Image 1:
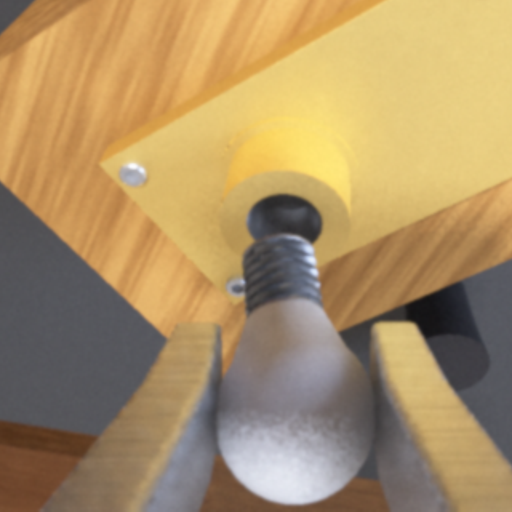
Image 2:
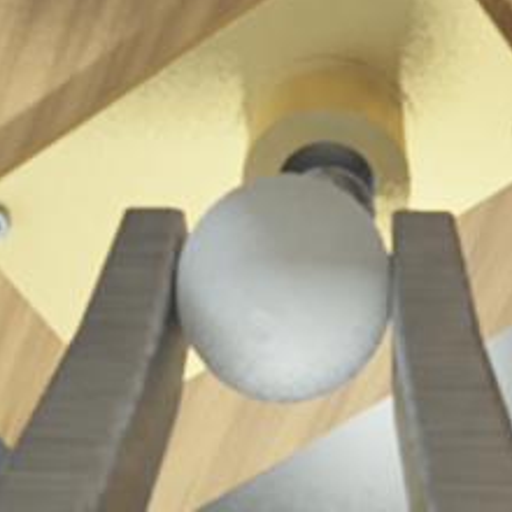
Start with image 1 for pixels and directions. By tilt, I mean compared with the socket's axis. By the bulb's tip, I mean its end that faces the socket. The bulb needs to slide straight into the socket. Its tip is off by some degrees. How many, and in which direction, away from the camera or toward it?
13 degrees, toward the camera.
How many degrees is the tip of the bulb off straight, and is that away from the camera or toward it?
13°, toward the camera
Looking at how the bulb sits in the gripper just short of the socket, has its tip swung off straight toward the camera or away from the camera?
Its tip has swung 13° toward the camera.
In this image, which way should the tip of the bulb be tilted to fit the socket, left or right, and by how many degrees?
Right, 11 degrees
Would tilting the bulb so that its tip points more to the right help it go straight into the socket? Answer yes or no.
yes
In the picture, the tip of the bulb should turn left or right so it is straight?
right
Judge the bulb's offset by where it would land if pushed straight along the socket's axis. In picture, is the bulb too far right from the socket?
No
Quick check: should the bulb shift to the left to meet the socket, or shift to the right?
It should shift to the right.
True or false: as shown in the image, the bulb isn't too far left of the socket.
False
